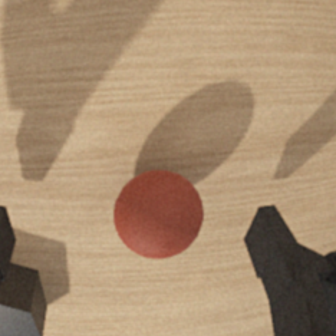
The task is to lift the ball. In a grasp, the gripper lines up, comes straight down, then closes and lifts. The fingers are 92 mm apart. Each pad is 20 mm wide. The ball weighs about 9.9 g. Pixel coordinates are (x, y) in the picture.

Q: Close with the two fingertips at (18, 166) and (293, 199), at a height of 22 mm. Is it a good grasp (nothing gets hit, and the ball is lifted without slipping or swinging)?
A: No.
